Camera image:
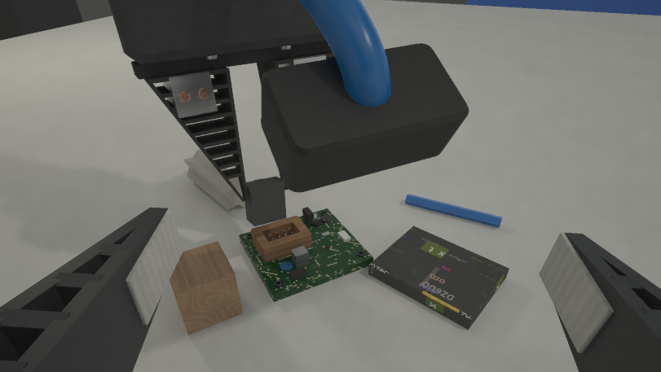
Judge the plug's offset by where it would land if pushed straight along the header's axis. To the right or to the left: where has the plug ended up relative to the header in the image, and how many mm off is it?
To the left, 7.5 mm

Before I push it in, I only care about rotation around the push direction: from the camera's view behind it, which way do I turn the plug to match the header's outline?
Clockwise

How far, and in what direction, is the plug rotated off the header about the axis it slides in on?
5 degrees counterclockwise

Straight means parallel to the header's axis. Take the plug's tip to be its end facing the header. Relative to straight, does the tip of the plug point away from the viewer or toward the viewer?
toward

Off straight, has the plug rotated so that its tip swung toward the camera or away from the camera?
Toward the camera

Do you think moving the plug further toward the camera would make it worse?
Yes

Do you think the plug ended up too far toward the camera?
Yes

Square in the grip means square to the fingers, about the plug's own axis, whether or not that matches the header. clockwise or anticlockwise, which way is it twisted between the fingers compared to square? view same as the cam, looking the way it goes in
anticlockwise
